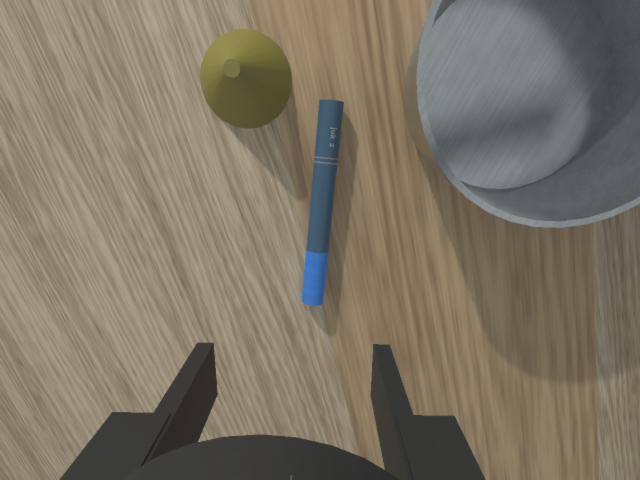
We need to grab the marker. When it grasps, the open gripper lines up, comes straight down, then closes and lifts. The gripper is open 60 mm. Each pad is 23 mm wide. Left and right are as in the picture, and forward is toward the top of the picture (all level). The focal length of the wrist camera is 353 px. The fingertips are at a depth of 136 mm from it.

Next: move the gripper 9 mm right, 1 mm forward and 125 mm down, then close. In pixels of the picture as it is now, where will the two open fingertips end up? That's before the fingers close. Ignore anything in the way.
(277, 261) and (360, 262)

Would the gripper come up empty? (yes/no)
no
